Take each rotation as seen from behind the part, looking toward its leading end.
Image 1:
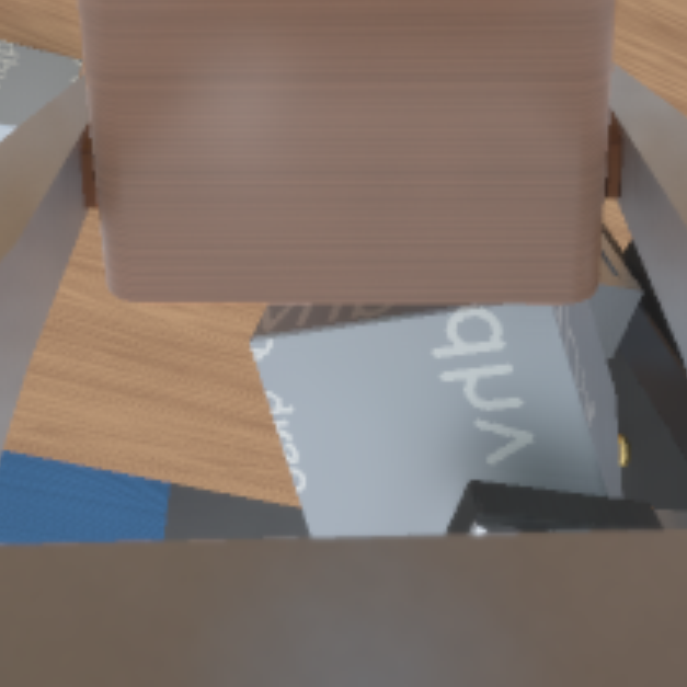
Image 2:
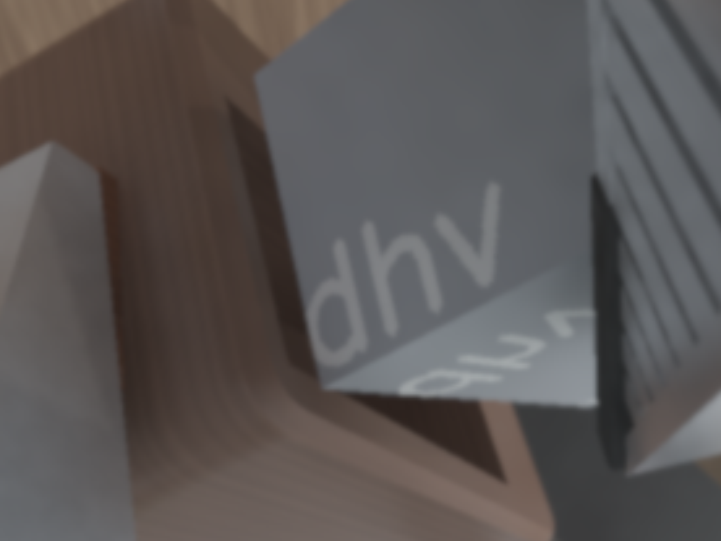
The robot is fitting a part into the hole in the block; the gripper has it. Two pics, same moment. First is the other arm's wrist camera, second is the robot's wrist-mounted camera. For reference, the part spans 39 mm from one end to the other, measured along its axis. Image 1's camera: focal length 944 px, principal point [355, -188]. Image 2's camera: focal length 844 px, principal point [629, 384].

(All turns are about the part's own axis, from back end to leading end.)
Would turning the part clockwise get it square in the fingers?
yes
